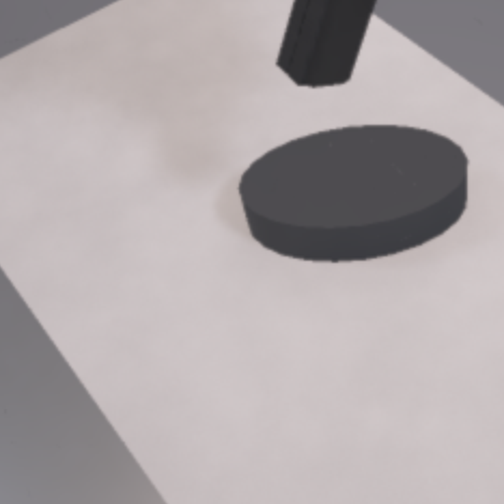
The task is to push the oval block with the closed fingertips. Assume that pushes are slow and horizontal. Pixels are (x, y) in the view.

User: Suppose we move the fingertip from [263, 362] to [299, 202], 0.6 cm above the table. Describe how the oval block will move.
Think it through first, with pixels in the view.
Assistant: In the view, it goes mostly up.
The center of mass is at [356, 191]. Projected to the push's height, it's at [357, 199].
The push's line passes left of the center of mass.
Pushing up, left of the center of mass, turns it clockwise.
Answer: It slides, and turns clockwise by about 35° (seen from above).
